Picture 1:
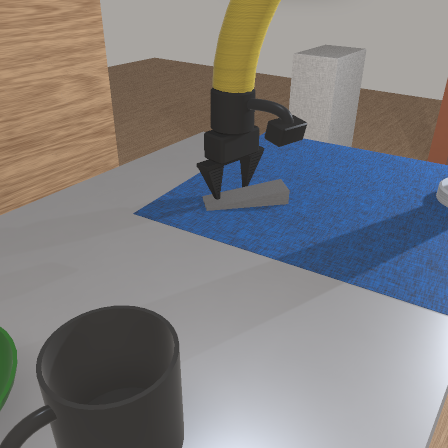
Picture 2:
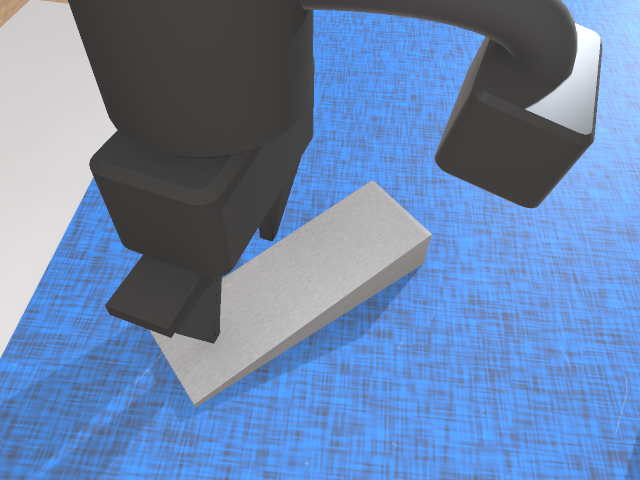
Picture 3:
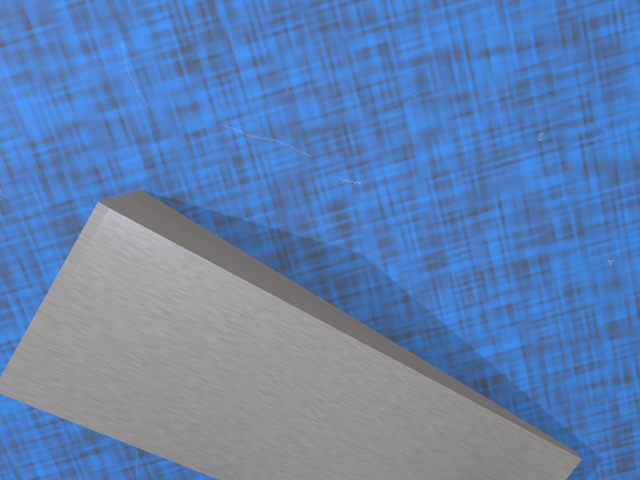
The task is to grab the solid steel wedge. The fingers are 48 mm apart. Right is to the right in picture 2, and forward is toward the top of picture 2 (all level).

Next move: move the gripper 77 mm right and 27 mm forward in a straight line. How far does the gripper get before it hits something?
About 9 mm
